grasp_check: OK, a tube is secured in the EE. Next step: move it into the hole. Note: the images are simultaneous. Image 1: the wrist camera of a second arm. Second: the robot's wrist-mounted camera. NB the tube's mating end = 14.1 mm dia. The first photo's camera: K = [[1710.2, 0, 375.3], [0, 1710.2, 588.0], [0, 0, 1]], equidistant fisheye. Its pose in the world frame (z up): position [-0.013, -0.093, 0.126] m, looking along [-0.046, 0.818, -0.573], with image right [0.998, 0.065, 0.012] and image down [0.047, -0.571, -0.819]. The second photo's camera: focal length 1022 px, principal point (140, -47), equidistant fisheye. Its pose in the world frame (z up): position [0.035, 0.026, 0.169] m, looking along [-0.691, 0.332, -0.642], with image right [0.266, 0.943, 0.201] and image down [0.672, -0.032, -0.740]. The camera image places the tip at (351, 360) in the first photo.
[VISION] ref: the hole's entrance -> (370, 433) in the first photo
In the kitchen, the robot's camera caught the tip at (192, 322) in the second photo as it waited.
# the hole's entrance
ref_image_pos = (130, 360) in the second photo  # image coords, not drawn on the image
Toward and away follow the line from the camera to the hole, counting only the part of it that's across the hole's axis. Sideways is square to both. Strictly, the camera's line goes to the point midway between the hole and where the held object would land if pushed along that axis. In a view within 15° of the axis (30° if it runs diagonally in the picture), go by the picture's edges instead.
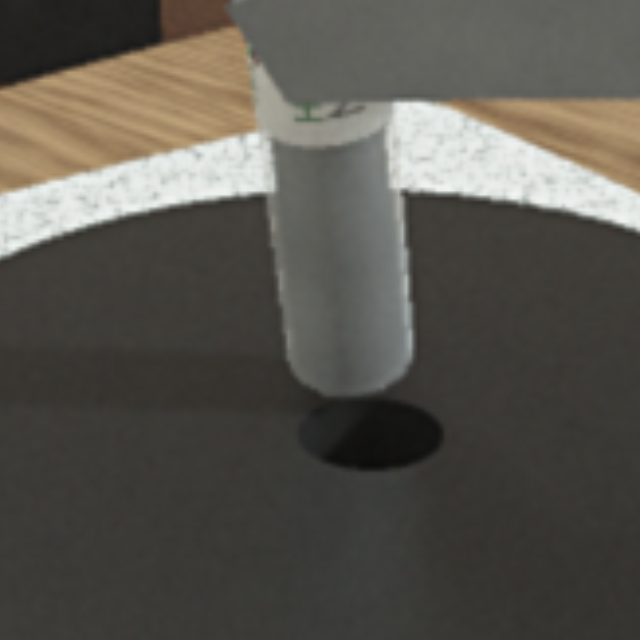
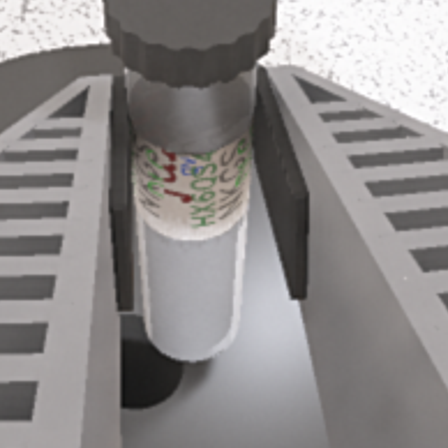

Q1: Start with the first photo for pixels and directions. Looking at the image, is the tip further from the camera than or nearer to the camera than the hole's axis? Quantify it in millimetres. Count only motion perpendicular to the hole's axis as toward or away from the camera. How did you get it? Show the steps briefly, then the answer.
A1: The first photo: tip at (351, 360), hole at (370, 433)
The second photo: tip at (192, 322), hole at (130, 360)
Let g be the gap along the axis, d the offset away from the first photo's camera, and s the offset to the right in the first photo
s ≈ -2.2 mm
In the first photo it looks 8.3 mm out along the axis: 0.87 g + 0.5 d = 8.3
In the second photo it looks 6.0 mm across the axis (right is positive): 0.76 d + 0.65 s = 6.0
Solving: g = 3.9 mm, d = 9.8 mm
Answer: Further, 9.8 mm

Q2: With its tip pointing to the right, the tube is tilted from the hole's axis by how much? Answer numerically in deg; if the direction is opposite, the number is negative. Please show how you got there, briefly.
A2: Tip at (351, 360)
30 mm back along its center line: (328, 140)
If it were straight, that would be at (353, 111)
The difference has a component of 23.5 px to the left
At about 9.59 px/mm, that's 23.5 / 9.59 = 2.5 mm
Its tail end leans asin(2.5 / 30) = 5° that way, so its tip points to the right
Answer: 5

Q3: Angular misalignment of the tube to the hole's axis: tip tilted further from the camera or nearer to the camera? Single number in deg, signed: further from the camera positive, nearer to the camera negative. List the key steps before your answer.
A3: If it were straight, the tube would be seen about 63° from end-on
It's seen about 50° from end-on
Its tail end leans 63 - 50 = 13° nearer to the camera, so its tip points further from the camera
Answer: 13

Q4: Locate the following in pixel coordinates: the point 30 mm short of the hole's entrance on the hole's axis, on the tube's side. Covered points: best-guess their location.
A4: (373, 178)

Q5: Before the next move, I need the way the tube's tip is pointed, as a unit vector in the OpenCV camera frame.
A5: [0.07, 0.67, 0.74]

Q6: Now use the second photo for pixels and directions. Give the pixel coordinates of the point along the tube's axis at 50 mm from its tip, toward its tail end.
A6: (191, 109)

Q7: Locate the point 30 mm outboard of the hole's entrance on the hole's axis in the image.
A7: (177, 257)

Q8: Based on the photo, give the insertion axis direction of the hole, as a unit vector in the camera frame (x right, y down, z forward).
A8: [-0.20, 0.74, 0.64]

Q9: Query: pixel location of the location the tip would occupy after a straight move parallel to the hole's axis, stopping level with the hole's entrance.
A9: (186, 334)

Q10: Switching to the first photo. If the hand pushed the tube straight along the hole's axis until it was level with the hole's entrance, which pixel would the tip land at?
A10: (351, 390)

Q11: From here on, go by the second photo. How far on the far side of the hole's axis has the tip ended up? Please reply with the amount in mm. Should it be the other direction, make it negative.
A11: 8.4

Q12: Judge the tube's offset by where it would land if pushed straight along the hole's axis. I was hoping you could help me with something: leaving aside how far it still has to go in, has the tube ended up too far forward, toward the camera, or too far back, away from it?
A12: back
